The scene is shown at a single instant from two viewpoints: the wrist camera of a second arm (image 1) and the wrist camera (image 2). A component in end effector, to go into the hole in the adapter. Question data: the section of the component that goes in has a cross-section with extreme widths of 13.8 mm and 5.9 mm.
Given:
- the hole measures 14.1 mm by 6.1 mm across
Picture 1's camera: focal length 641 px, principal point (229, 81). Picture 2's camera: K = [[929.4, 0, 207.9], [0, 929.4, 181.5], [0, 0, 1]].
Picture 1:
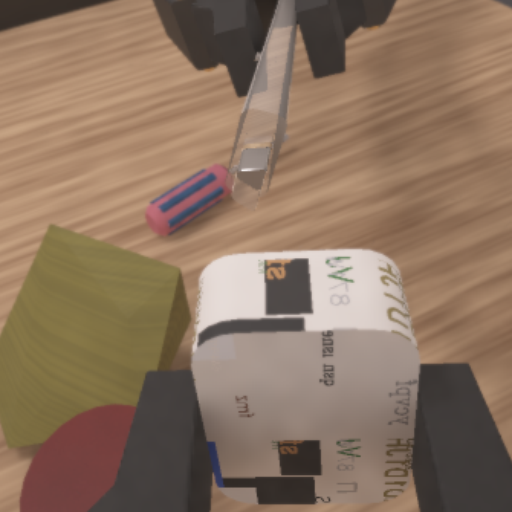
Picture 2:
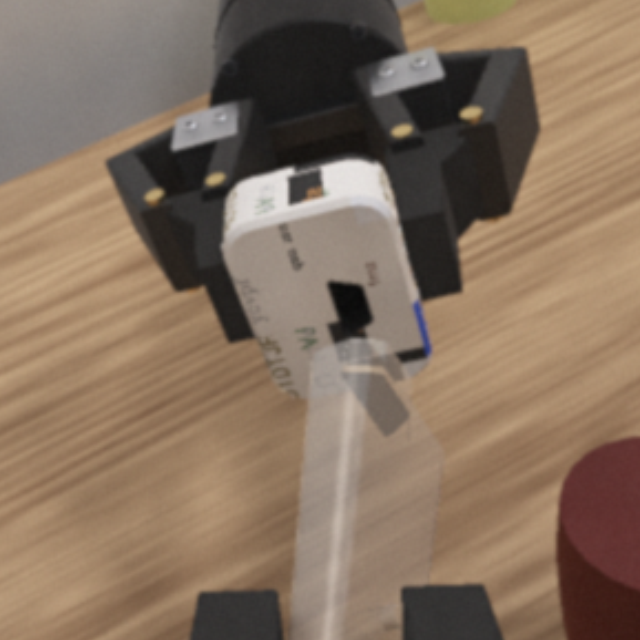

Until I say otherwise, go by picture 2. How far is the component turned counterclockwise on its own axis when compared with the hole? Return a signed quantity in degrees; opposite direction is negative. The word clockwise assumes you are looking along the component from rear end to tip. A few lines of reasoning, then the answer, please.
Across its tip, its midline runs from (367, 371) to (399, 360)
Matched to the hole, that would run from (366, 367) to (400, 364)
So it's rolled about 16° counterclockwise
Answer: 16

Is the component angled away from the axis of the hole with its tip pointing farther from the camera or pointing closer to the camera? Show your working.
If it were straight, the component would be seen about 43° from end-on
It's seen about 40° from end-on
Its rear end leans 43 - 40 = 3° closer to the camera, so its tip points farther from the camera
Answer: Farther

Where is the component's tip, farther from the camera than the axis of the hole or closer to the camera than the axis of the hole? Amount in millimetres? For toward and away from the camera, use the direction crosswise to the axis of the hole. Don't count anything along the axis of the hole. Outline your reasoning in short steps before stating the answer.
Picture 2: tip at (383, 366), hole at (351, 306)
Picture 1: tip at (247, 188), hole at (280, 342)
Let g be the gap along the axis, d the offset away from picture 2's camera, and s the offset to the right in picture 2
s ≈ 4.0 mm
In picture 2 it looks 9.7 mm out along the axis: 0.64 g + 0.77 d - 0.01 s = 9.7
In picture 1 it looks 30.0 mm out along the axis: 0.8 g - 0.59 d - 0.1 s = 30.0
Solving: g = 29.3 mm, d = -11.7 mm
Answer: Closer, 11.7 mm

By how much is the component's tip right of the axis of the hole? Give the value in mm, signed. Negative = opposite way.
4.0

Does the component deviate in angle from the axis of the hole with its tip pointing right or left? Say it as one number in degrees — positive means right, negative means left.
10

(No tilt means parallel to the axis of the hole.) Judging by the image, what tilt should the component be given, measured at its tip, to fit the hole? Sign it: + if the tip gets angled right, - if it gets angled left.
-10°
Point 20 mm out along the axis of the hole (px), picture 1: (277, 258)
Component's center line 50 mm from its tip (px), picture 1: (277, 53)
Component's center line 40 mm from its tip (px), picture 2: (361, 578)
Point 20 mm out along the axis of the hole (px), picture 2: (361, 380)
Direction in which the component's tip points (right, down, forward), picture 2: [0.23, -0.48, 0.85]
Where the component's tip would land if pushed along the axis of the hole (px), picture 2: (366, 255)
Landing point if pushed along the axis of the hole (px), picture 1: (244, 302)

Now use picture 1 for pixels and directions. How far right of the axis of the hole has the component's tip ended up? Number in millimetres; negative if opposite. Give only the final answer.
-6.2

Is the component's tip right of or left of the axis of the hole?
Left
